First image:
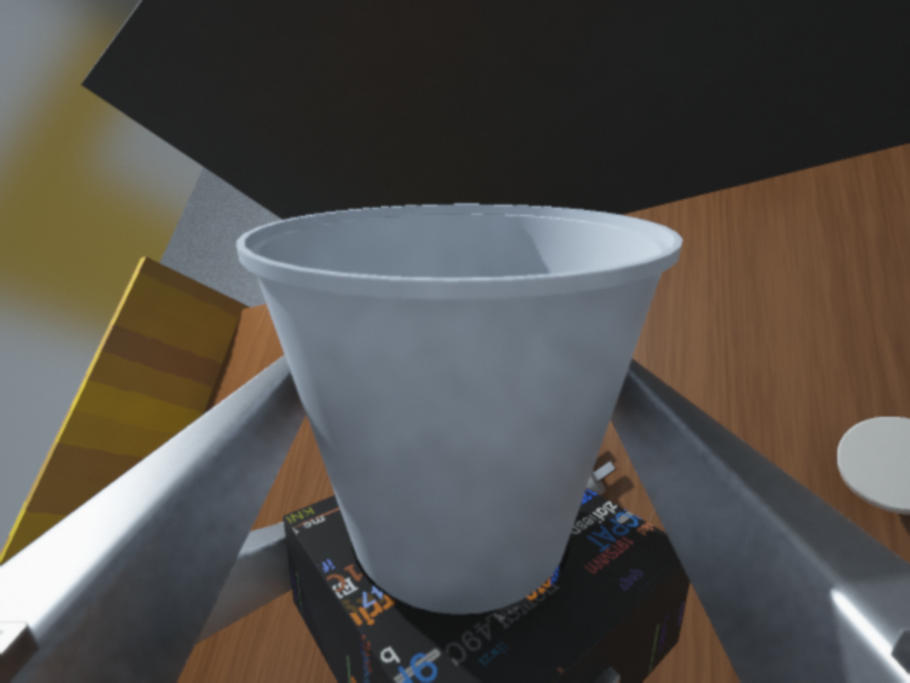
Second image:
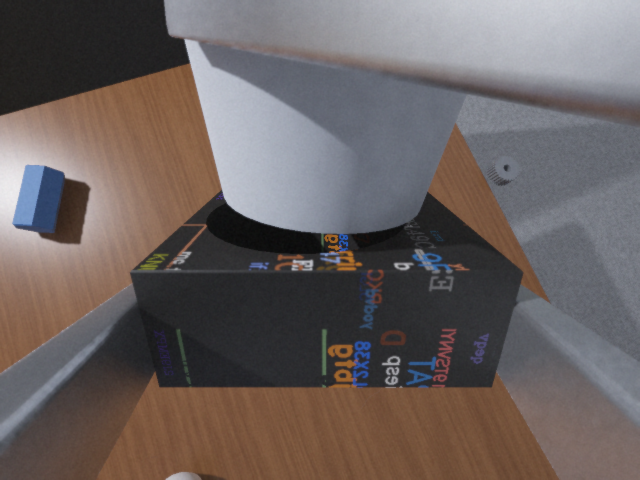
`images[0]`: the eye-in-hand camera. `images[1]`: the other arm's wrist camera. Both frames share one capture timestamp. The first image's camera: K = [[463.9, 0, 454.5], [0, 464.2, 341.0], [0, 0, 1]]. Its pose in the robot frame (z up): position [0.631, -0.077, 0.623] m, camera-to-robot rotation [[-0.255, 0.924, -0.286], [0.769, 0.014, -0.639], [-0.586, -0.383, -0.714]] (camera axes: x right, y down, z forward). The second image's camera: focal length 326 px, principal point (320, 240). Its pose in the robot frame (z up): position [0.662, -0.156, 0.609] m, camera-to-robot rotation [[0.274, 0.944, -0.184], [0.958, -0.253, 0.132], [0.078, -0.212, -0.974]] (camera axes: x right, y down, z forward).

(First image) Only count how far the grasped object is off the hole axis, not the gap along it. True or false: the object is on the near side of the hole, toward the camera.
True
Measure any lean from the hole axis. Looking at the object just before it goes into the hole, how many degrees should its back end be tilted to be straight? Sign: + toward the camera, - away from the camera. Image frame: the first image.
-5.2°
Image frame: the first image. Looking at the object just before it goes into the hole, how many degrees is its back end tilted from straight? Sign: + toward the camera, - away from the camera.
+5.2°
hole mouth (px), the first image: (460, 524)
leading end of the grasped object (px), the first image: (459, 517)
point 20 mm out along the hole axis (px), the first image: (461, 450)
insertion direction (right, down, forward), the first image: [-0.01, 0.95, 0.30]
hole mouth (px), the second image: (307, 212)
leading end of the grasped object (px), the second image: (322, 192)
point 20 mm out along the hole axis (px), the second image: (306, 132)
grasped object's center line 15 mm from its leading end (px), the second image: (327, 128)
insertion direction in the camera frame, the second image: [0.00, 0.92, 0.39]
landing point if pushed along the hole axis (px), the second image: (322, 217)
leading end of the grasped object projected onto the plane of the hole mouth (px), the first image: (459, 540)
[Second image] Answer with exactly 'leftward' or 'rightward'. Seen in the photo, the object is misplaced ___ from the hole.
rightward
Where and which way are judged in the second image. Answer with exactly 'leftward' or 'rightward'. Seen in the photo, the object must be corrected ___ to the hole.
leftward
